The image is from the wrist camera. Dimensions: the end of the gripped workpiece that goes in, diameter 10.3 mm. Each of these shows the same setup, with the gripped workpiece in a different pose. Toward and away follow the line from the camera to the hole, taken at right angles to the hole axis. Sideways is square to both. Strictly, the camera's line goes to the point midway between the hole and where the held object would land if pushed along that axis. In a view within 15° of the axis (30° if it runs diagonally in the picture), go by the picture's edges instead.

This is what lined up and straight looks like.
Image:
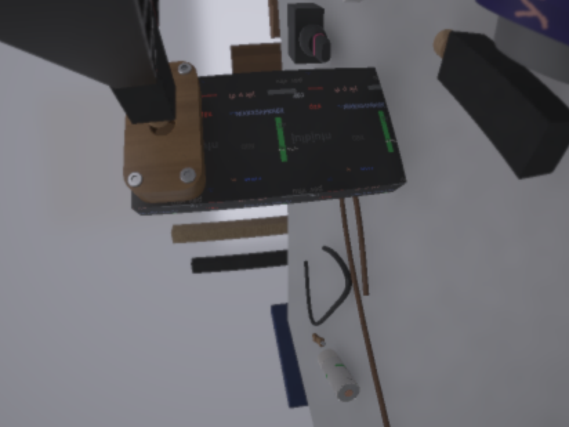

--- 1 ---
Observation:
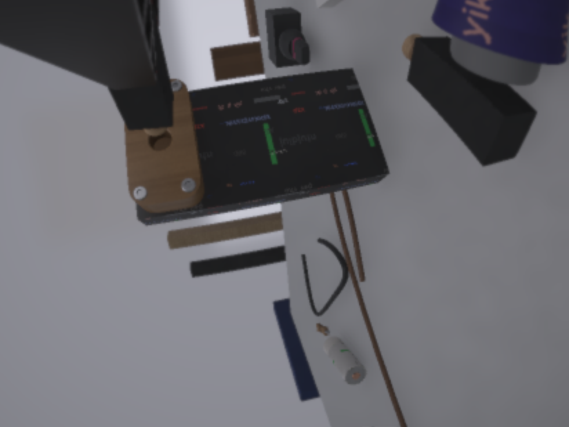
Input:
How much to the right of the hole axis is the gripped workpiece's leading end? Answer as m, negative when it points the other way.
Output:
0.0011
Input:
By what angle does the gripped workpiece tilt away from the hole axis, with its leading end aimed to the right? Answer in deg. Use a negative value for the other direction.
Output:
-4
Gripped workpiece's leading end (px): x=156, y=125
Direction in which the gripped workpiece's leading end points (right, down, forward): [-0.01, 0.43, 0.90]
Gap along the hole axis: 0.0193 m

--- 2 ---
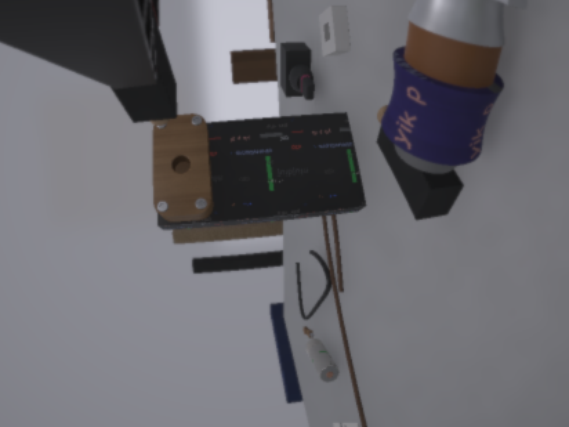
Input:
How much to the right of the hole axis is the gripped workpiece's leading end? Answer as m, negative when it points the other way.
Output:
0.0007
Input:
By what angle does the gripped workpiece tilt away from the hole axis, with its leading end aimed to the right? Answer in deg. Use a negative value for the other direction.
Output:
1
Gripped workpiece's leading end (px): x=160, y=114
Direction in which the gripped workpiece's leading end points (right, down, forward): [0.02, 0.33, 0.94]
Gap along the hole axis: 0.0611 m

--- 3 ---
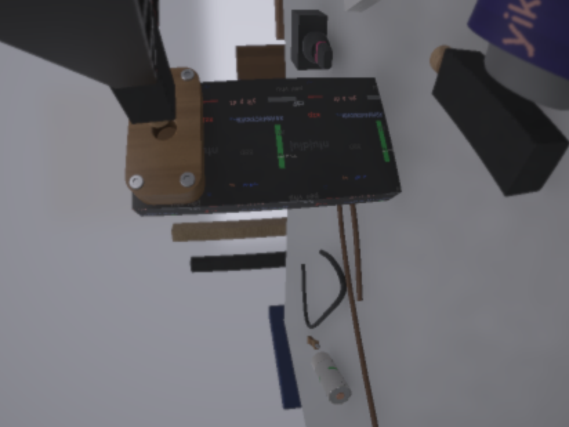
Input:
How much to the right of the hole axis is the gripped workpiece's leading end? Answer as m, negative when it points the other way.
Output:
-0.0001
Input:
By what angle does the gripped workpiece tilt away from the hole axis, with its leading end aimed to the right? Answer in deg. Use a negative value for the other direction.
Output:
0
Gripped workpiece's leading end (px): x=158, y=116
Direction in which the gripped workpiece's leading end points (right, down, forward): [0.01, 0.35, 0.94]
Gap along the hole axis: 0.0107 m

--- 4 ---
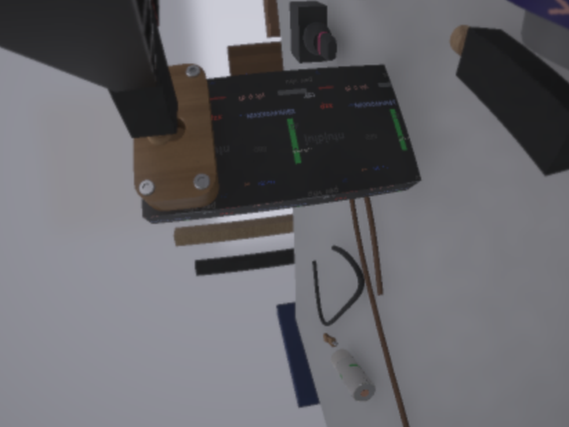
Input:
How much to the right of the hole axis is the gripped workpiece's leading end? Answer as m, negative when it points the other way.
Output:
-0.0053
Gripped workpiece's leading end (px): x=160, y=135
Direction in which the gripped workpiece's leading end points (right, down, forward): [0.05, 0.51, 0.86]
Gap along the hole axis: 0.0038 m

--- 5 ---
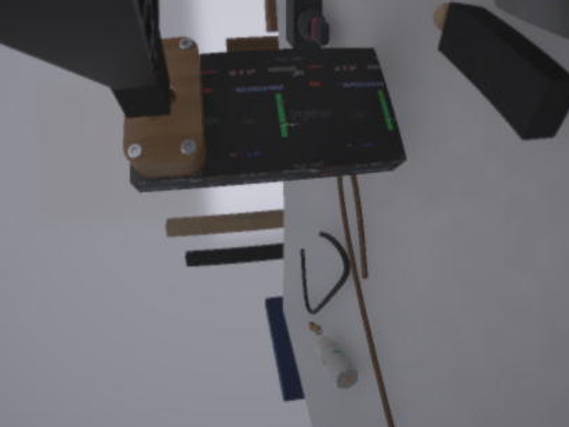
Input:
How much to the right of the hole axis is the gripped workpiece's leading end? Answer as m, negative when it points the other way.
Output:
-0.0062
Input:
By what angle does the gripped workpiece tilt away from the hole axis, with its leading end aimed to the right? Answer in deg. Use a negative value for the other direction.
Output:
-2
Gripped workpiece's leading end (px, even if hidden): x=152, y=109
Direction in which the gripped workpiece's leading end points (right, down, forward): [-0.06, 0.29, 0.96]
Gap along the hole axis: 0.0011 m
